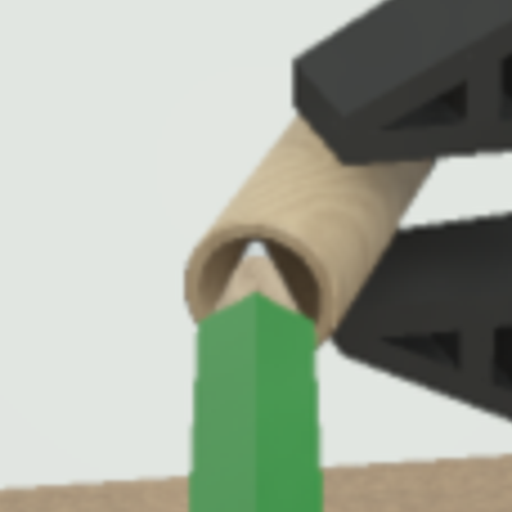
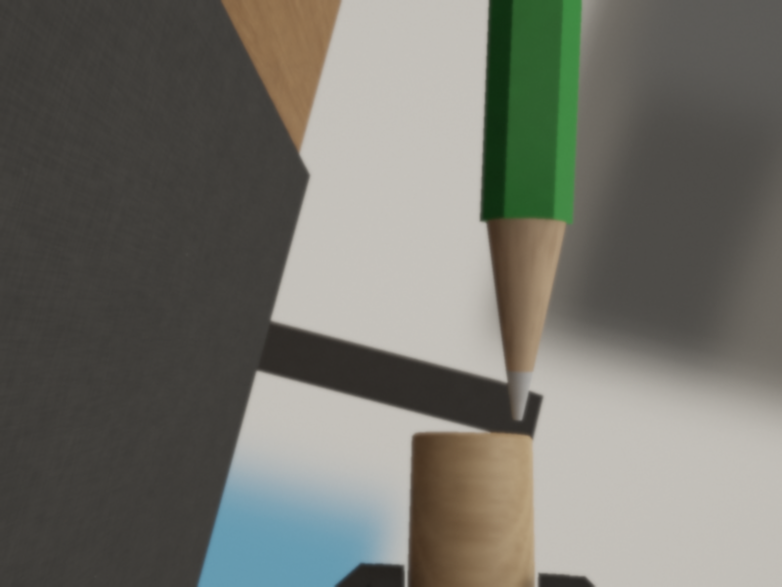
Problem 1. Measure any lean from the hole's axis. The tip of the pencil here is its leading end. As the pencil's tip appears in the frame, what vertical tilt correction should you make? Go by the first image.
Tip tilted up

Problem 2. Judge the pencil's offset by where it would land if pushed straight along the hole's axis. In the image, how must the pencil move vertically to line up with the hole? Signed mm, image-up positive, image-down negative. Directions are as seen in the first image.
-5.5 mm

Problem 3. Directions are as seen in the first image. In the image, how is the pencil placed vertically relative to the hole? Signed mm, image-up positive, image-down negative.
+5.5 mm

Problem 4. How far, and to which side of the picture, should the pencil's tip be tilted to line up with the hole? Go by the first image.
16° to the right
